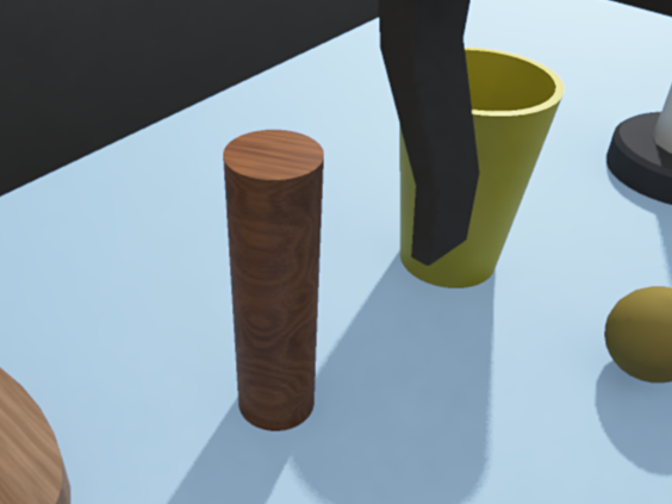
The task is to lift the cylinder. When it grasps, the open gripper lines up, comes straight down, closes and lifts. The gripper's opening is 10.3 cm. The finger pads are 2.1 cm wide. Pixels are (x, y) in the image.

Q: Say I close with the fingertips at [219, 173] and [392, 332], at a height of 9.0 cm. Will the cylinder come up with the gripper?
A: Yes
